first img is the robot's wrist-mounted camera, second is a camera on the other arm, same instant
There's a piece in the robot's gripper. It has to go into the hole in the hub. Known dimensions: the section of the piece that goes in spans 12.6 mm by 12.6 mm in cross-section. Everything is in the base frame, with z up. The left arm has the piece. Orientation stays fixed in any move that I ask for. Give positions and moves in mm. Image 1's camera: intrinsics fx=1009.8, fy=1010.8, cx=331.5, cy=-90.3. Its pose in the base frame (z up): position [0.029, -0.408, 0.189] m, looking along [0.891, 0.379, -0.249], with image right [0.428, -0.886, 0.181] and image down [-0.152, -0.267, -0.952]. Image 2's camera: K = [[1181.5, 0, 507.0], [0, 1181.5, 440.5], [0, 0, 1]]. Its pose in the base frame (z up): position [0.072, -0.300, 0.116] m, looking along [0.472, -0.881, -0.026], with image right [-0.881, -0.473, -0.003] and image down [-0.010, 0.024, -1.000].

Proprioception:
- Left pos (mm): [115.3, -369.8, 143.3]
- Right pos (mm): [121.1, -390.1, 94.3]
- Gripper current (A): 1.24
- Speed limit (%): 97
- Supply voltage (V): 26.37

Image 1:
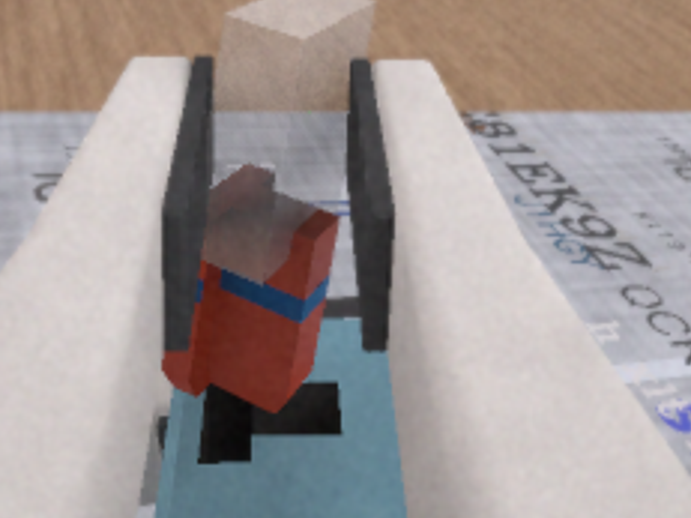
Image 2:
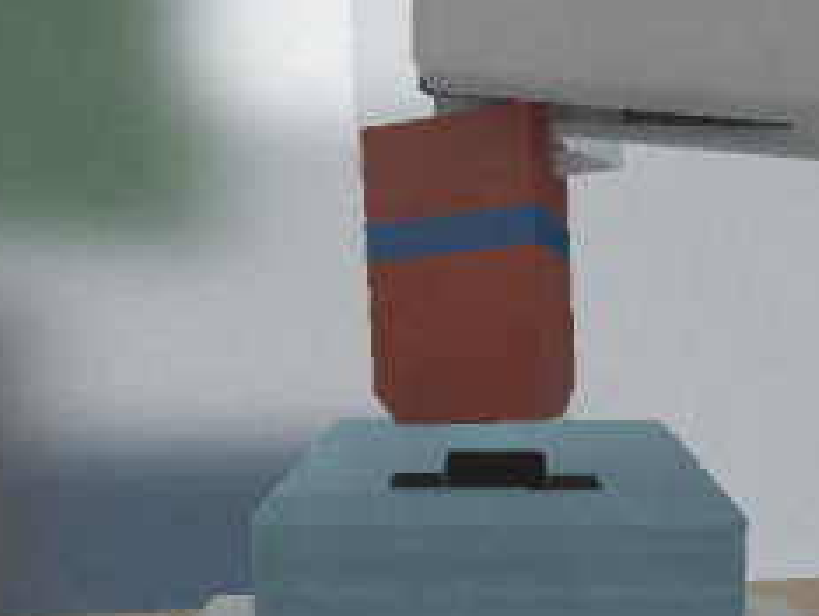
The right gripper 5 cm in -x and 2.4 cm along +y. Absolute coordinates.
[71.1, -366.1, 94.3]
